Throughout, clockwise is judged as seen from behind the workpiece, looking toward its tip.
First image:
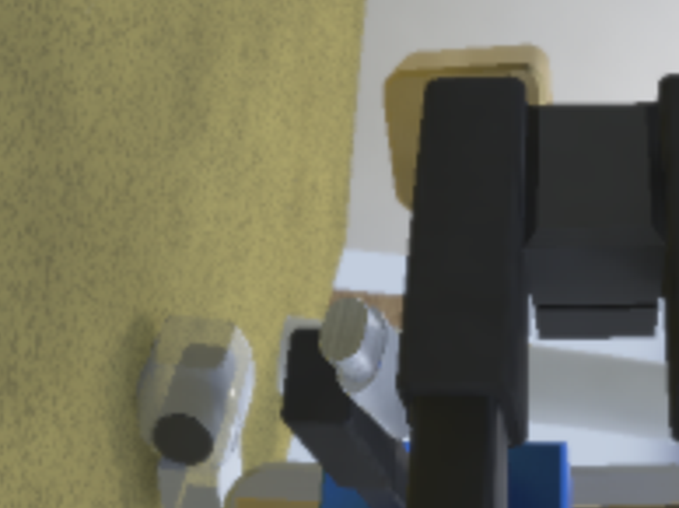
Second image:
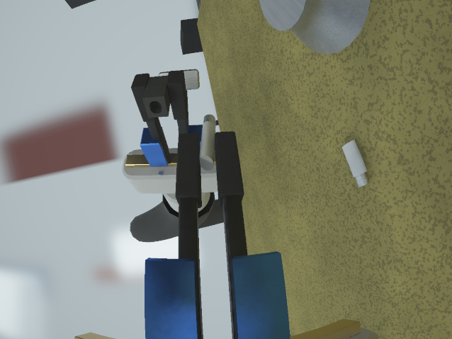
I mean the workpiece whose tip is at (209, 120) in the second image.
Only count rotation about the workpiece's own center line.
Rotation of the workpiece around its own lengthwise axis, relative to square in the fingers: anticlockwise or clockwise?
anticlockwise
